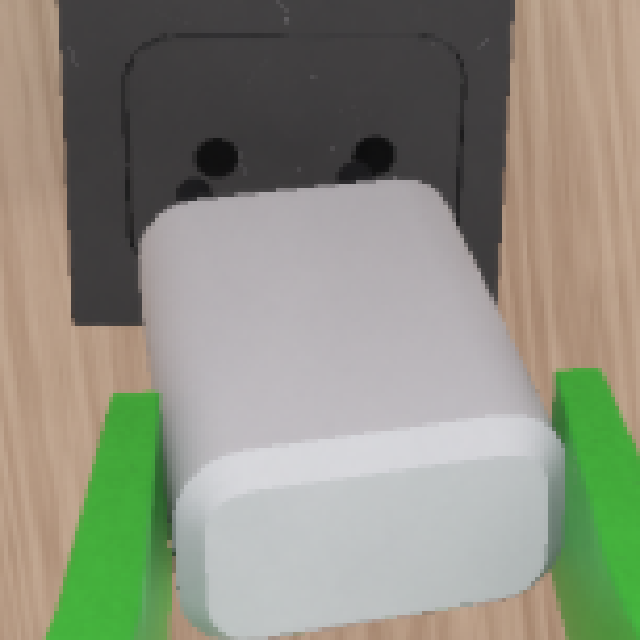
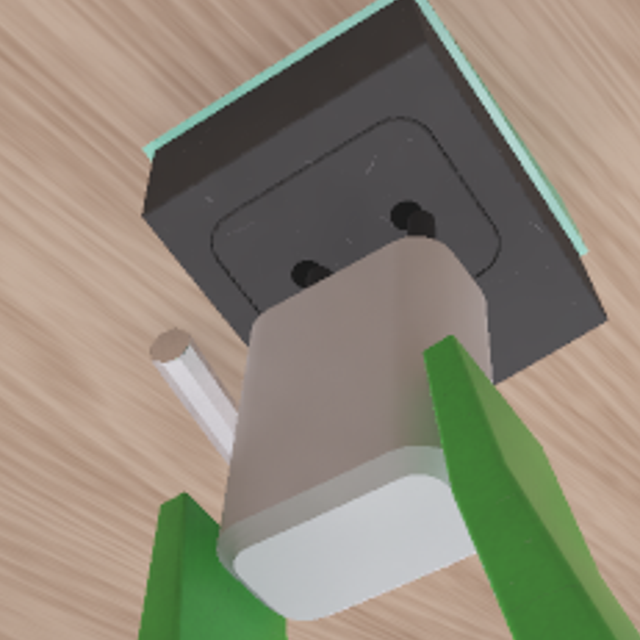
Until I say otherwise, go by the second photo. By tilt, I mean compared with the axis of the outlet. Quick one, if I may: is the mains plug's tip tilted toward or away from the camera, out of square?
Toward
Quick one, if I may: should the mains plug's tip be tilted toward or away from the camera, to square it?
Away
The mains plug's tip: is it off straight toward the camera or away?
Toward, by 4°.
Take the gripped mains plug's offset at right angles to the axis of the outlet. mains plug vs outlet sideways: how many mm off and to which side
2 mm, right
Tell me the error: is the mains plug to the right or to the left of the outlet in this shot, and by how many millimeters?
To the right, 2 millimeters
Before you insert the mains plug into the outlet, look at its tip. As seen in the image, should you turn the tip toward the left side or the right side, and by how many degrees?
The left side, 6 degrees
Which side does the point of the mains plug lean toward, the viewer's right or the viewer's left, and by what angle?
The viewer's right, 6°
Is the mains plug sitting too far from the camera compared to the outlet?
No
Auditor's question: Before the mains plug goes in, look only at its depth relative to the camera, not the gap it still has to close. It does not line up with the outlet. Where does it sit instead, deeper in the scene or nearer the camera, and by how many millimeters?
Nearer the camera, 2 mm
